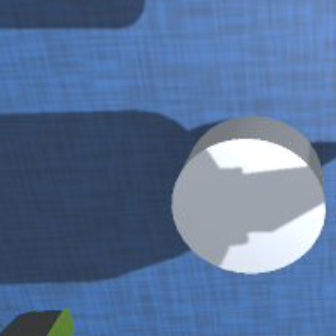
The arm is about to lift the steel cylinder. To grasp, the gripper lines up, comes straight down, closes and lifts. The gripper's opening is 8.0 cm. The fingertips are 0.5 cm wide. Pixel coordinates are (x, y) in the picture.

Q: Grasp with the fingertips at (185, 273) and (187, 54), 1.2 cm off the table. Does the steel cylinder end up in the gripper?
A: No.
